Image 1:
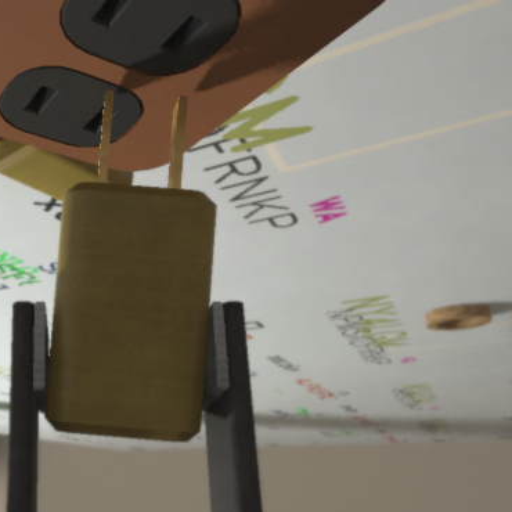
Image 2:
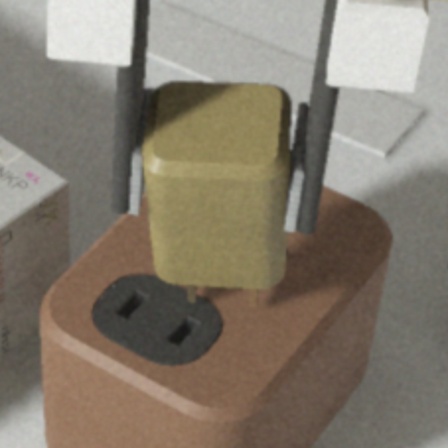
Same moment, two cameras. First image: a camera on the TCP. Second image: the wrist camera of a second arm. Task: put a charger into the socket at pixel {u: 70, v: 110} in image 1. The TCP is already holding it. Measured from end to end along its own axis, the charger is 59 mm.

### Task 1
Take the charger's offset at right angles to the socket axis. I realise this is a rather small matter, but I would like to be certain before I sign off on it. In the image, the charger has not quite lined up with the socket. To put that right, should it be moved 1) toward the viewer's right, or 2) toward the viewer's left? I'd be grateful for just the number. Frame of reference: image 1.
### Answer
2

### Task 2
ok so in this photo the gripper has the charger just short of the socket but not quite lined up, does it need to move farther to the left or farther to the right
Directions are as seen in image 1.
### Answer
farther to the left

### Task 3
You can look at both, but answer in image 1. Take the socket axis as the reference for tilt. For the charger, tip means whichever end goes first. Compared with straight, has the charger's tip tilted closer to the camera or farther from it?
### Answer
Closer to the camera.

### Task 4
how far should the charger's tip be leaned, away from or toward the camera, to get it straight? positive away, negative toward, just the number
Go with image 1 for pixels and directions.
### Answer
+12°

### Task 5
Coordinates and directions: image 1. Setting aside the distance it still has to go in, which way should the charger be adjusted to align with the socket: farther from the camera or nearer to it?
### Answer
Farther

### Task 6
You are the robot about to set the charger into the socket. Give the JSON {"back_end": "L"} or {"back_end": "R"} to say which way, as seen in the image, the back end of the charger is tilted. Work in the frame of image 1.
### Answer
{"back_end": "L"}

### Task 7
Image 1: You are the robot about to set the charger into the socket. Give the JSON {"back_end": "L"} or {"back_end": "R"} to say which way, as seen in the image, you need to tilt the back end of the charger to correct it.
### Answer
{"back_end": "R"}

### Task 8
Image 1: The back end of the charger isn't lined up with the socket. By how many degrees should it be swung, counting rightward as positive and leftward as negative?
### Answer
+4°

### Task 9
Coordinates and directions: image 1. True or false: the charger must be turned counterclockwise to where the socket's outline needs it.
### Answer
False
